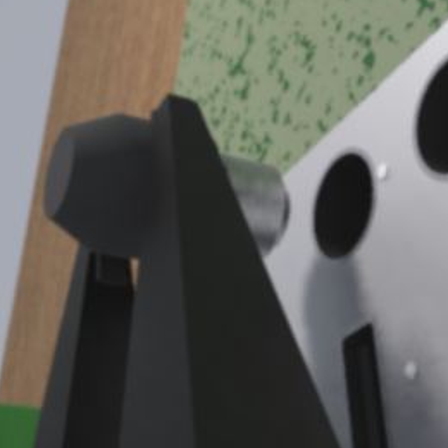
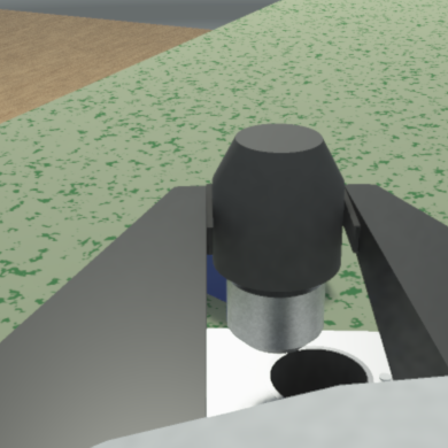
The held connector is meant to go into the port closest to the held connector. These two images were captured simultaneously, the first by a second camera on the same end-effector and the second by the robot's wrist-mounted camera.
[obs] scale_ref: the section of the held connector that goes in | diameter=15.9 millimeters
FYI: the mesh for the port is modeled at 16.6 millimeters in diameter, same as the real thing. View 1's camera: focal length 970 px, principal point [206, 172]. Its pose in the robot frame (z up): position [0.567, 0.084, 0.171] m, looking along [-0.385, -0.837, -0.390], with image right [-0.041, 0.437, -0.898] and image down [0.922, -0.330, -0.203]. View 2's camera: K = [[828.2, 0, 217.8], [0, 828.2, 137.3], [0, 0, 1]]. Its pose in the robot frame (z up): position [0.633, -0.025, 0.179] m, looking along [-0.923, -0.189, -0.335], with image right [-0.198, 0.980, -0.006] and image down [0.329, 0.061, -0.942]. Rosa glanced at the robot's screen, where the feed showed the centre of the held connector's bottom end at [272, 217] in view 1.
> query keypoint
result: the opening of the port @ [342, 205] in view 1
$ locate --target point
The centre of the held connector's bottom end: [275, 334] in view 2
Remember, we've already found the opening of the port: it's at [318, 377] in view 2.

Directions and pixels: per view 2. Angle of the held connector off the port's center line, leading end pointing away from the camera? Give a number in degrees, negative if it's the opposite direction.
0

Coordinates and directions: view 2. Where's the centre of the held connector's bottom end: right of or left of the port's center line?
left

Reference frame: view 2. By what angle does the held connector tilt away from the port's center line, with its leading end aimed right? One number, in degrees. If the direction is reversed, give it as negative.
0

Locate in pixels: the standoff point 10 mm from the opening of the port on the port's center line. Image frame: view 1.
[285, 193]

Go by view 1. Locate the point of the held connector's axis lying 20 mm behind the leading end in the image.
[153, 192]

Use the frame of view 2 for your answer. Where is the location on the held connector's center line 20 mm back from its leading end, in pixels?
[277, 225]

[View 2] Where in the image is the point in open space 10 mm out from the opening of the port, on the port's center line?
[320, 325]

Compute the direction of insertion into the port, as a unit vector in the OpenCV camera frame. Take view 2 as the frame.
[0.01, 0.94, 0.33]

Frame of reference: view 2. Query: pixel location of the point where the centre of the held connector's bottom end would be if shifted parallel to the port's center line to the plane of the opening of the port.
[274, 376]

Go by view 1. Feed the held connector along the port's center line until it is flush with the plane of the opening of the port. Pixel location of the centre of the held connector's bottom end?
[316, 226]

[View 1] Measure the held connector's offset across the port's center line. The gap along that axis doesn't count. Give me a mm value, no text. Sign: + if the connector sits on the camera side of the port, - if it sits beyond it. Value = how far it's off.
-6.3
